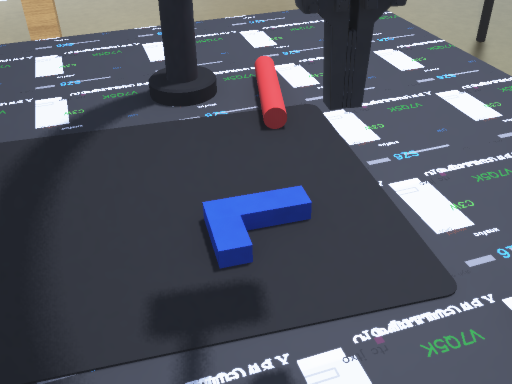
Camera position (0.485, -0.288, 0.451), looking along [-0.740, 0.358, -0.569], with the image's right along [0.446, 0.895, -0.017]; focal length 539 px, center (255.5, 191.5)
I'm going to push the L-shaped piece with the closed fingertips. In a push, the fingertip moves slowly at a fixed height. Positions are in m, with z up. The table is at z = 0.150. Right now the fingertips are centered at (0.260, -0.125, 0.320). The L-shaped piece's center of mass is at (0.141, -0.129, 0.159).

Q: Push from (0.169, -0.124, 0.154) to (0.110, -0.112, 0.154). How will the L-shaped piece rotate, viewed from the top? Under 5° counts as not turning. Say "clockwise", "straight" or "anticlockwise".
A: anticlockwise
